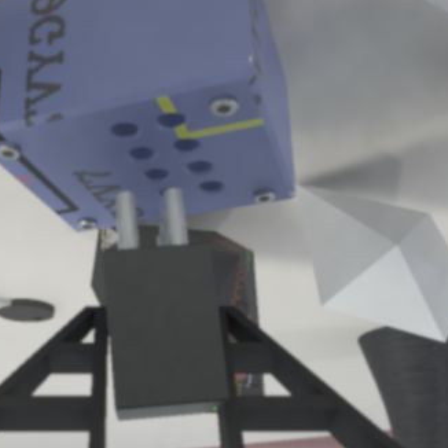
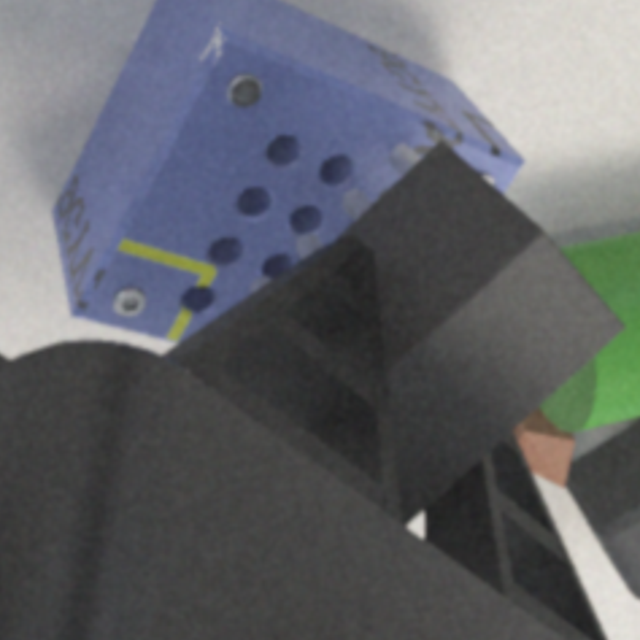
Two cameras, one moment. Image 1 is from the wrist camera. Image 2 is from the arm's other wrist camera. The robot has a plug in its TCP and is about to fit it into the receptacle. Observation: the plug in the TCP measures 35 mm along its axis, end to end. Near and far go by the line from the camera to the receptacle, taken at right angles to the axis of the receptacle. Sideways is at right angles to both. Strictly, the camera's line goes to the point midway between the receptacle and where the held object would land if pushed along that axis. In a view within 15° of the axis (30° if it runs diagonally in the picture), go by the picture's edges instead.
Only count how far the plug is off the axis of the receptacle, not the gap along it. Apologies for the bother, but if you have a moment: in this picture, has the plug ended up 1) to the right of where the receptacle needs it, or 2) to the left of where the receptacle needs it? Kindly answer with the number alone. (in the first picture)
2

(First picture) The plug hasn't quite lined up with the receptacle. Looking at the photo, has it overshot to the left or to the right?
It has overshot to the left.

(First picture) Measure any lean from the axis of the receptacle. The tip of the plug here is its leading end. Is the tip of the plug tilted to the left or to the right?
The tip is tilted to the left.

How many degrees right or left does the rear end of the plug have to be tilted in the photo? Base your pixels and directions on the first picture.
5° left.

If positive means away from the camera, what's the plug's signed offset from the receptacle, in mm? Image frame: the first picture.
+8.3 mm

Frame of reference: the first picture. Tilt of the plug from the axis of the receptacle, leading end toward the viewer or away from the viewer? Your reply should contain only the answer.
toward

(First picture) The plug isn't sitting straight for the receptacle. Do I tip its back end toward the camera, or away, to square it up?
Toward

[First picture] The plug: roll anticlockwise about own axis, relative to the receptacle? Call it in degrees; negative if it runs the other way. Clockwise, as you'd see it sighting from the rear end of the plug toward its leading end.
-21

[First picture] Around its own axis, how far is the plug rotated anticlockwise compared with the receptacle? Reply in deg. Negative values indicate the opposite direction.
-21
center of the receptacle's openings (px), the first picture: (170, 162)
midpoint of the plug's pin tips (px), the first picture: (146, 217)
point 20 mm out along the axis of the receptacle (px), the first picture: (173, 268)
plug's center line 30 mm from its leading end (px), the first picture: (162, 381)
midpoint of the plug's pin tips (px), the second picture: (350, 241)
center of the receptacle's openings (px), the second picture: (267, 237)
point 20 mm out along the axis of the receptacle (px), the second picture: (309, 329)
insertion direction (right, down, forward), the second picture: [-0.31, -0.54, 0.78]
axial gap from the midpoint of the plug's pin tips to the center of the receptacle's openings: 6.9 mm
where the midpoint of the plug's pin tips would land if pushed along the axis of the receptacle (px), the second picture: (334, 213)
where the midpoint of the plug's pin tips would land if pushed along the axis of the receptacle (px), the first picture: (146, 184)

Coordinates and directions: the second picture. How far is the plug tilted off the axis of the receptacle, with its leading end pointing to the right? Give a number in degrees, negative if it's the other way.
-3

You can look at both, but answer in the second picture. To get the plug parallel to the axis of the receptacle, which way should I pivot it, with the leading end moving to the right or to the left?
right
